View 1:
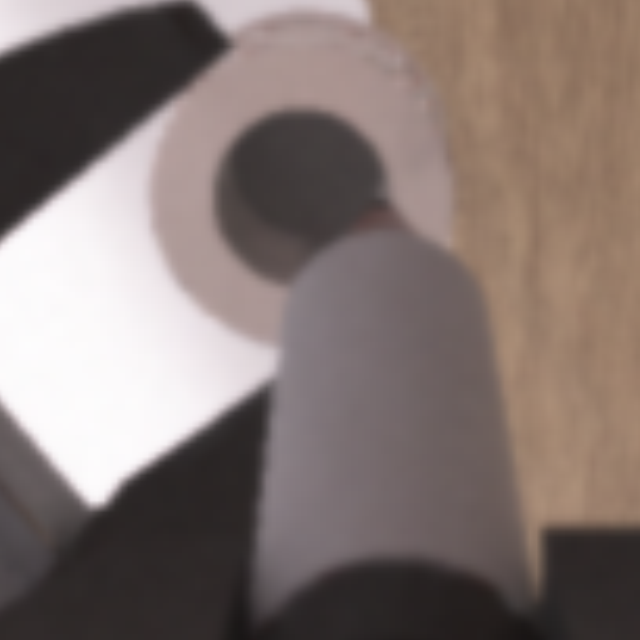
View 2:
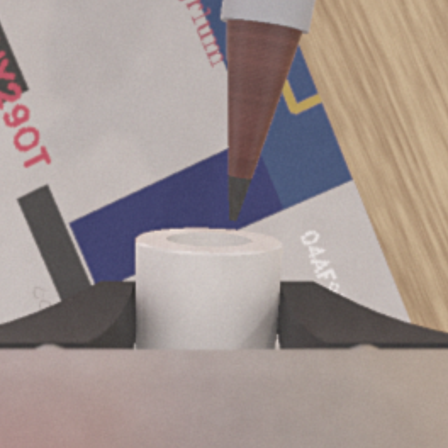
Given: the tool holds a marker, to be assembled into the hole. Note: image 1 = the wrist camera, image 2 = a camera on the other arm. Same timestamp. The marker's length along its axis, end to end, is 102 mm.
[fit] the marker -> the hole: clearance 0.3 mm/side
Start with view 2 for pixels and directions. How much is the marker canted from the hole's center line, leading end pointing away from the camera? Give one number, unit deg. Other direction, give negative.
+6
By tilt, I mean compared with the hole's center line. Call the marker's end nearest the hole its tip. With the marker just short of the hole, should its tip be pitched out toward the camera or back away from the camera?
Out toward the camera
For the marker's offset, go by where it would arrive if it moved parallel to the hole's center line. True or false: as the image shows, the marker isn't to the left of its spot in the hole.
True
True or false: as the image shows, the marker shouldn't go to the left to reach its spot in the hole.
False
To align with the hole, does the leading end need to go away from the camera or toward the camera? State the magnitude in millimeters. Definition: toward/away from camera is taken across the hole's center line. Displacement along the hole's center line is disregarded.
5.7 mm toward
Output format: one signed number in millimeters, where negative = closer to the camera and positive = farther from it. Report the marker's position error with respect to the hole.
5.7
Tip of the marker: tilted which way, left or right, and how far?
7° to the left
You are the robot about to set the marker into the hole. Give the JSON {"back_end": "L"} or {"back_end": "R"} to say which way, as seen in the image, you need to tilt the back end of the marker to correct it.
{"back_end": "L"}
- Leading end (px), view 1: (382, 206)
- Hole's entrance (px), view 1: (302, 199)
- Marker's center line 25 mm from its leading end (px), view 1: (384, 291)
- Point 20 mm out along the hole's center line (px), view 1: (297, 227)
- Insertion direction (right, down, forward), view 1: [-0.03, -0.33, 0.94]
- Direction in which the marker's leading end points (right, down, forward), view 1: [-0.02, -0.47, 0.88]
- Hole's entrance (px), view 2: (209, 239)
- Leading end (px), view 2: (232, 219)
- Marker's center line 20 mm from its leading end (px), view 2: (250, 114)
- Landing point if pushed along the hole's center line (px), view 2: (232, 235)
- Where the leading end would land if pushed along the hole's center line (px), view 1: (381, 202)
